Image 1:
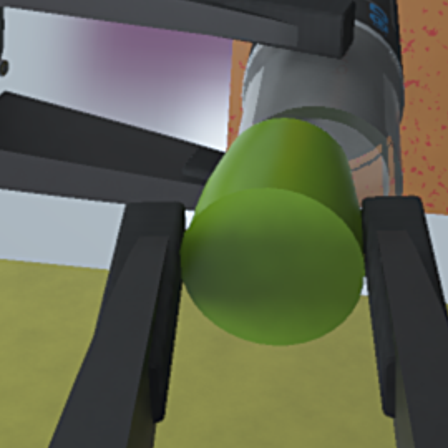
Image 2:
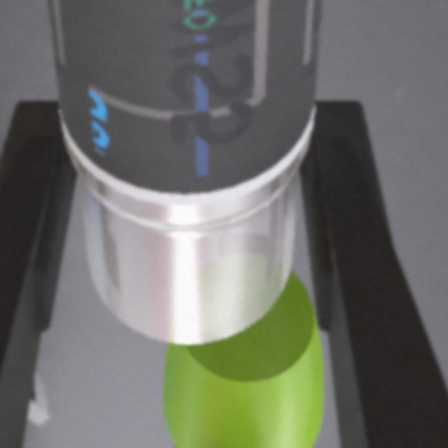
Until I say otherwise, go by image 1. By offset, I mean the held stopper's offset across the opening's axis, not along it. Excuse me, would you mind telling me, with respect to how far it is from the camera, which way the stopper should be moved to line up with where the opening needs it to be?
Farther from the camera
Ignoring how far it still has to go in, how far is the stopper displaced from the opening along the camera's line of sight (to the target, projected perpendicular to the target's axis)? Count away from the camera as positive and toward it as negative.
-9.4 mm
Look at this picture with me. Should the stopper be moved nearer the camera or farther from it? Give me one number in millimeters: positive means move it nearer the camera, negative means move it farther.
-9.4 mm
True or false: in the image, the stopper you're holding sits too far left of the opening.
True
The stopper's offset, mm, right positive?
-5.8 mm
